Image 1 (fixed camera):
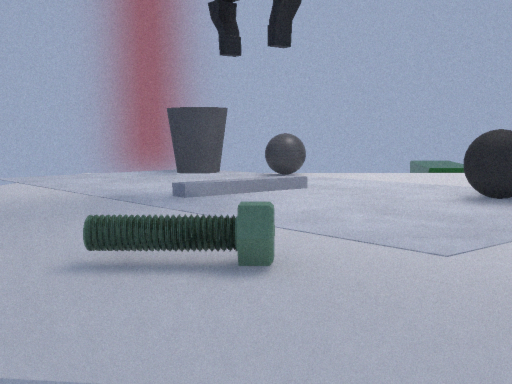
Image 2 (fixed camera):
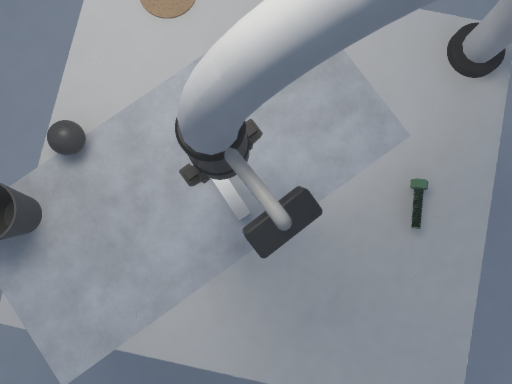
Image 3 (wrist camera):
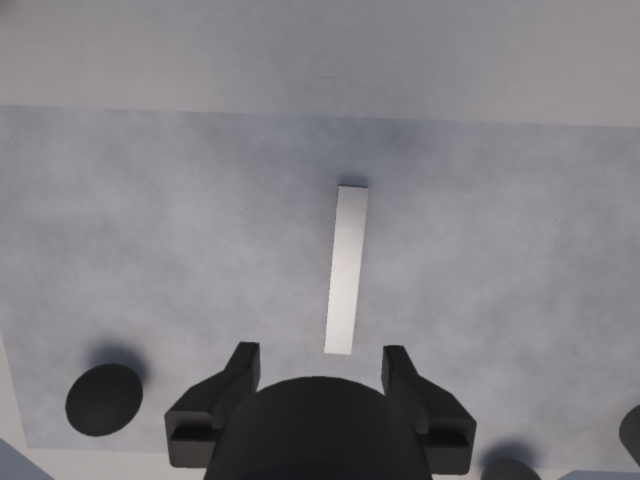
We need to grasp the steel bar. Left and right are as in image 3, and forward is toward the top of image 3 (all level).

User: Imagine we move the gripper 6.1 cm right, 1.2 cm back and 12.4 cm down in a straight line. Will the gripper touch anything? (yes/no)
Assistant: yes
